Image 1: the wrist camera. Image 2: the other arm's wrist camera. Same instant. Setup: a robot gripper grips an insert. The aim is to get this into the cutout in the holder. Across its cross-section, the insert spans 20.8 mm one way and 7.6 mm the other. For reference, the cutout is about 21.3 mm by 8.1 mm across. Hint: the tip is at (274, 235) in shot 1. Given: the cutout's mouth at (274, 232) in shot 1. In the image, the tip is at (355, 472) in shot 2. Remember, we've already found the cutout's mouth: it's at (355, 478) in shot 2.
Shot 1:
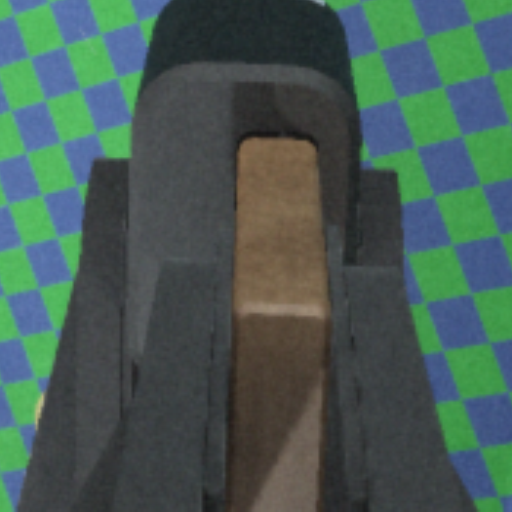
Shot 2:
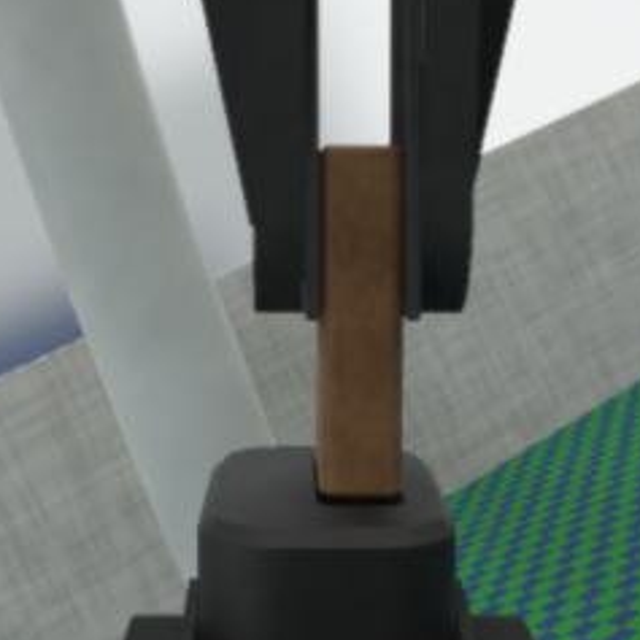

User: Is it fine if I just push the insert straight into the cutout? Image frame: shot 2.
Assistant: Yes. It's lined up and straight, so guide it straight in.
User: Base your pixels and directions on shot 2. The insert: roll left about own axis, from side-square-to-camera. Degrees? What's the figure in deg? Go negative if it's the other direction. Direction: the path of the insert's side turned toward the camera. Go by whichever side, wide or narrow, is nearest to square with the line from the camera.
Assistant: -3
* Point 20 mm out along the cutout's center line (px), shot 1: (275, 344)
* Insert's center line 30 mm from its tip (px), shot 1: (276, 419)
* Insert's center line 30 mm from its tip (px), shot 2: (356, 165)
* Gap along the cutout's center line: 0.6 mm
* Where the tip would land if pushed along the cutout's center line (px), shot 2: (355, 478)
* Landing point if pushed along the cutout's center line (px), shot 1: (274, 232)
